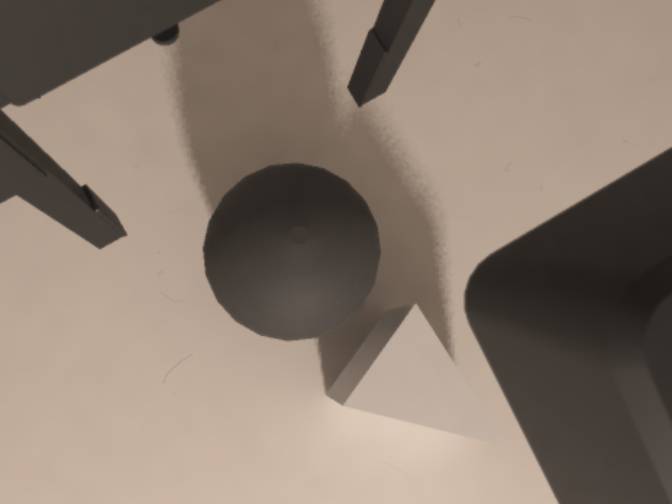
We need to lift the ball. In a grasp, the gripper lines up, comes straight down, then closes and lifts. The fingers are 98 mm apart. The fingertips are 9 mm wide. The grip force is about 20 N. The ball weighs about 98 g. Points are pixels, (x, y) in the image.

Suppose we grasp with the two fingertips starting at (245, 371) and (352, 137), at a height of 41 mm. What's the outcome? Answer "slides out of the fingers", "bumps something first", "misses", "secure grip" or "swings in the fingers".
secure grip
